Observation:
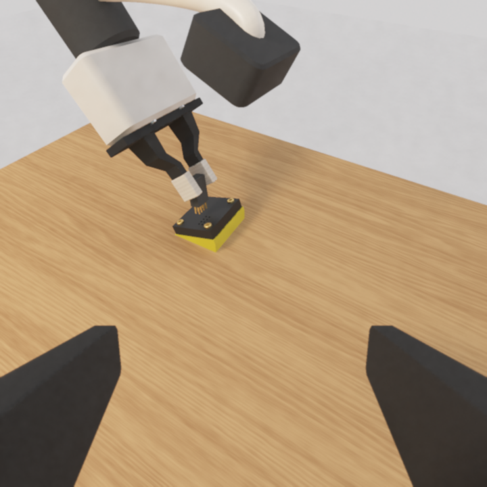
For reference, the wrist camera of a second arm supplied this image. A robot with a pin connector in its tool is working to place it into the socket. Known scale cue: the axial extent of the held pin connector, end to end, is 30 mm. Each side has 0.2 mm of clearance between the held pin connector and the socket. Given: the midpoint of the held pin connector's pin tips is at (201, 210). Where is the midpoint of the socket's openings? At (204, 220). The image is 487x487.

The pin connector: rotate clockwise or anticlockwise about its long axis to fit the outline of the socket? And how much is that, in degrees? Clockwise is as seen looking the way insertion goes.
Can't tell exactly from this view: somewhere between 27° clockwise and 7° anticlockwise. I'd look again from closer, or from another side.
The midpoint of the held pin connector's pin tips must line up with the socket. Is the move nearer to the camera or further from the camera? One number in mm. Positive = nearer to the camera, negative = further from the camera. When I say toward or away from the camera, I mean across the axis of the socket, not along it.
7
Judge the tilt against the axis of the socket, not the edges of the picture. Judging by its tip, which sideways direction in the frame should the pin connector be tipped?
Right
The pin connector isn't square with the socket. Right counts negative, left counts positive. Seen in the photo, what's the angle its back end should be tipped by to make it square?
11°
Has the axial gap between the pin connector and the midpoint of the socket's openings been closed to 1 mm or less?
no
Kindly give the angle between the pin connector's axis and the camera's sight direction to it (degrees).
65
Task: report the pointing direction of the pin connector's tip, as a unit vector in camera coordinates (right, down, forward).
[0.10, 0.84, 0.53]
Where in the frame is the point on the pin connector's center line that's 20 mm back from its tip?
(197, 188)
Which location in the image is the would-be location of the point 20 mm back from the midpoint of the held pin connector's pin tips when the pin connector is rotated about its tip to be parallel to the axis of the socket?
(193, 190)
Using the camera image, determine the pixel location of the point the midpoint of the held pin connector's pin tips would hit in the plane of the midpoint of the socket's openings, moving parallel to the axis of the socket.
(203, 216)
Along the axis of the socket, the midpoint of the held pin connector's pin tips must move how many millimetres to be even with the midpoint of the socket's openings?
5 mm
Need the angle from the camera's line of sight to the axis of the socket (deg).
60
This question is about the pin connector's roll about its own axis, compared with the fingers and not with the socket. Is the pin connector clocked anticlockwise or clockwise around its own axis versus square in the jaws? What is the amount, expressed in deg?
Can't tell exactly from this view: somewhere between 4° clockwise and 30° anticlockwise. I'd look again from closer, or from another side.
